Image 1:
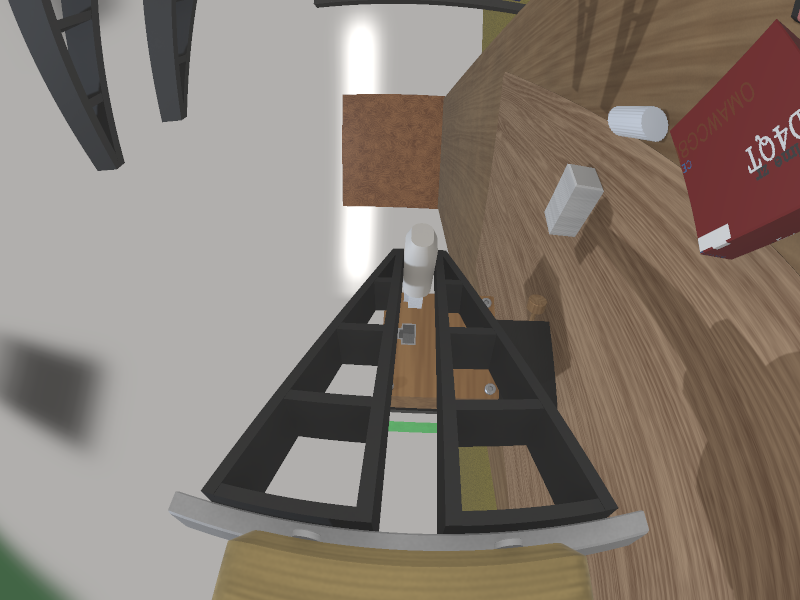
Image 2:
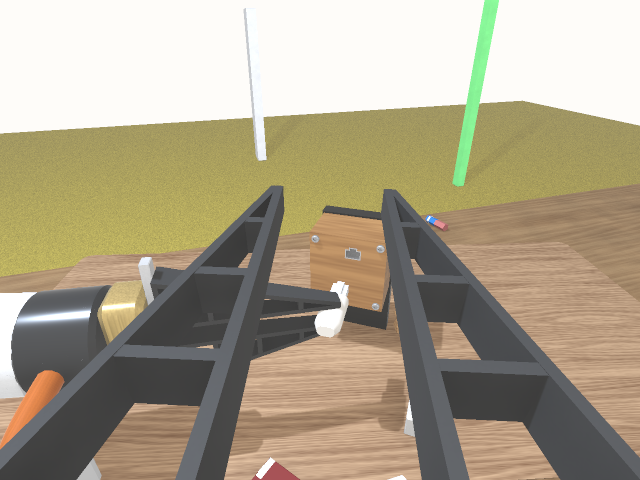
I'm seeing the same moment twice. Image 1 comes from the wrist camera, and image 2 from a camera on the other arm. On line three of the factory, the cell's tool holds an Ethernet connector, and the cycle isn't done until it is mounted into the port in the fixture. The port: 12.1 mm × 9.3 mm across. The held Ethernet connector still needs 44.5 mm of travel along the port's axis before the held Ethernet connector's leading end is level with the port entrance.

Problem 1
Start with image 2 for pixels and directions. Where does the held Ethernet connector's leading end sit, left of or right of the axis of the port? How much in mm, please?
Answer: Right, 2.7 mm
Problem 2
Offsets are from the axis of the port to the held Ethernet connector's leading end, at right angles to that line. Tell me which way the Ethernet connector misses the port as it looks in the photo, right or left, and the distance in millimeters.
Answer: Right, 2.7 millimeters
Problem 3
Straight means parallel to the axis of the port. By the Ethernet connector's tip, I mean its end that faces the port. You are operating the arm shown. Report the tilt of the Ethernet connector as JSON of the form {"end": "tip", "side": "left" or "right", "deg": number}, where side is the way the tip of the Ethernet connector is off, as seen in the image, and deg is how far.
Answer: {"end": "tip", "side": "left", "deg": 4}
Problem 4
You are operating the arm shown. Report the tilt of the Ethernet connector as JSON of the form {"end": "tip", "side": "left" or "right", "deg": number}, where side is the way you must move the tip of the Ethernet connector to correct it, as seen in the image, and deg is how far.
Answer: {"end": "tip", "side": "right", "deg": 4}
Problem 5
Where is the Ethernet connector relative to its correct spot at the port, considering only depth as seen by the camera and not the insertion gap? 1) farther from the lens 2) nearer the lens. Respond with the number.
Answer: 1
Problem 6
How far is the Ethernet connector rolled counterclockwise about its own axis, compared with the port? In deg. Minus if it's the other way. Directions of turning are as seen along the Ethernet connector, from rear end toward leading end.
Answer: 0
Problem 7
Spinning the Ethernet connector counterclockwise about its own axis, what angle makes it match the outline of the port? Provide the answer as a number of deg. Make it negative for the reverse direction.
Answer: 0
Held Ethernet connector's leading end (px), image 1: (414, 298)
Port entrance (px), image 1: (408, 334)
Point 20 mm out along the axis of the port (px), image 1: (409, 321)
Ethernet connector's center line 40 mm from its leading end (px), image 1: (421, 247)
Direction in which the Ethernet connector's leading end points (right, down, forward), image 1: [-0.04, 0.50, 0.86]
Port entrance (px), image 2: (352, 254)
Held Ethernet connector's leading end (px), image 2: (341, 287)
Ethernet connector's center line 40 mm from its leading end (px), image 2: (328, 323)
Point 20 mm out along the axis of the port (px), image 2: (346, 267)
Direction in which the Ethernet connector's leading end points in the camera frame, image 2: [0.26, -0.49, 0.83]
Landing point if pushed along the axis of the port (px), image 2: (354, 257)
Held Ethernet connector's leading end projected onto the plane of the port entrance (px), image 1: (412, 331)
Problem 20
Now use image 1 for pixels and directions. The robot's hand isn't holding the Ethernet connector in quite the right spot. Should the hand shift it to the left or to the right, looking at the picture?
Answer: It should shift it to the left.
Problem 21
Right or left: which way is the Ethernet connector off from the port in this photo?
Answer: It's off to the right.
